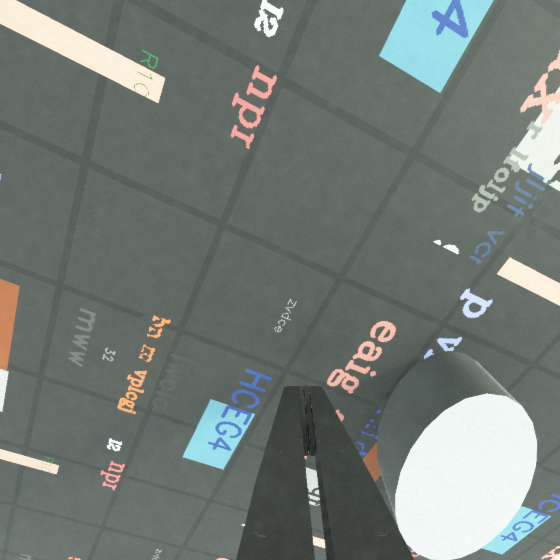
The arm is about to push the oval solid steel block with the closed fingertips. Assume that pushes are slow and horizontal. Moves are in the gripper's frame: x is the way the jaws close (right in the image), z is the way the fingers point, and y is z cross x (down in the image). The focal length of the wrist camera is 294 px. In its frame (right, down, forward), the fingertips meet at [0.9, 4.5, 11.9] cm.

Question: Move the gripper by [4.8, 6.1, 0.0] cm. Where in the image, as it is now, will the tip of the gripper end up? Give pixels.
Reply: [397, 488]

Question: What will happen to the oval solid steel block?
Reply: It slides, and turns counterclockwise by about 20° (seen from above).

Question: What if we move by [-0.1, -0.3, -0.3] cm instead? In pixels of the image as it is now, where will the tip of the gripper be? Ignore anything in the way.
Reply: [300, 389]

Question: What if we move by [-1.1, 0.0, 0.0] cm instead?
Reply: [275, 390]
